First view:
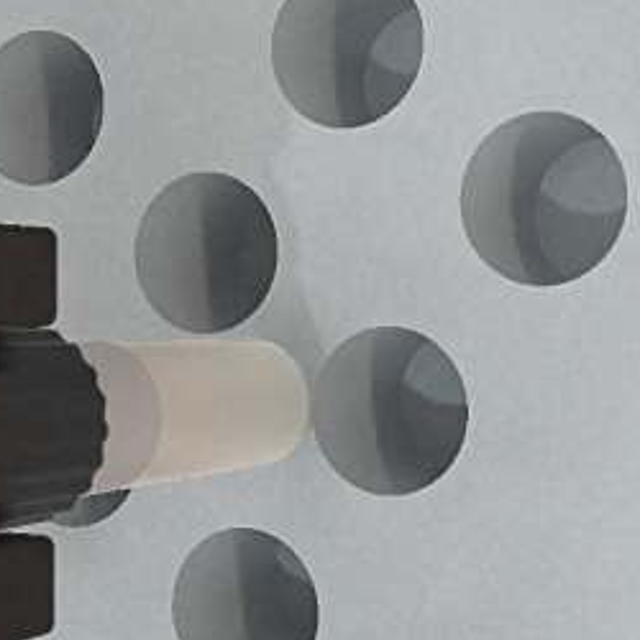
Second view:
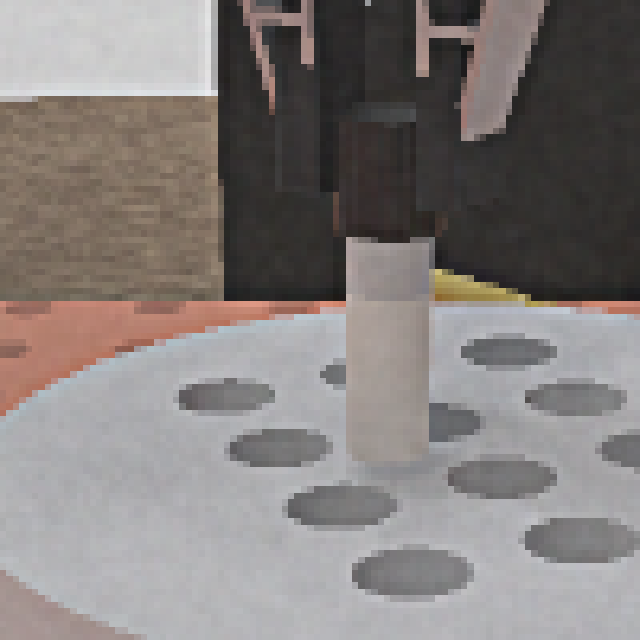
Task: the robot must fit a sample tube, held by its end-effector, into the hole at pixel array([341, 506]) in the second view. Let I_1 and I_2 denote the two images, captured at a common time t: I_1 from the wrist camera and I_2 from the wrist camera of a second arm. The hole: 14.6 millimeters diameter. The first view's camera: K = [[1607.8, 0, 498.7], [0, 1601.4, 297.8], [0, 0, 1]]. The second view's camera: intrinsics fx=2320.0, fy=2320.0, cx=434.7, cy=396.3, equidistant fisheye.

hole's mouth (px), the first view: (388, 411)
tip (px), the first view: (258, 402)
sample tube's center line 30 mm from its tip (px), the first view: (23, 423)
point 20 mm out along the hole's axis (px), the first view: (278, 425)
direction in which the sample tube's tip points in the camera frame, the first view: [0.40, 0.01, 0.92]
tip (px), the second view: (386, 453)
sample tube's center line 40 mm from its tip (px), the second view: (390, 150)
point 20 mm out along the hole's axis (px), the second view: (337, 357)
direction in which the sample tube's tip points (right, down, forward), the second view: [-0.02, 0.96, 0.29]
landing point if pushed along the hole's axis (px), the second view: (387, 479)
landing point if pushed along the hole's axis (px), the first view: (278, 400)
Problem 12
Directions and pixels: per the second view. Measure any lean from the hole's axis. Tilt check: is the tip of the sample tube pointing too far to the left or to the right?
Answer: left
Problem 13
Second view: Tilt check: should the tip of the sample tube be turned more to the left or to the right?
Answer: right
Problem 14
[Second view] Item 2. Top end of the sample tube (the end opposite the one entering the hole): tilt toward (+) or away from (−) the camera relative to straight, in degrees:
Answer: -3°
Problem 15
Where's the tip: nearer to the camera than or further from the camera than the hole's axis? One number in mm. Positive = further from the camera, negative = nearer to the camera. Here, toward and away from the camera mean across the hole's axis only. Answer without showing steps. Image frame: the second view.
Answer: 9
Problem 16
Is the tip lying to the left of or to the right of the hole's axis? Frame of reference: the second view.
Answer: right
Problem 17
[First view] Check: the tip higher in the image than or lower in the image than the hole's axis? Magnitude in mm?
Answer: higher, 2 mm
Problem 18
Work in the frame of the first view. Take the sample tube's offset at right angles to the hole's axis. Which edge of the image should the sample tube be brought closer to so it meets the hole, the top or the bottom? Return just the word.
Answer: bottom
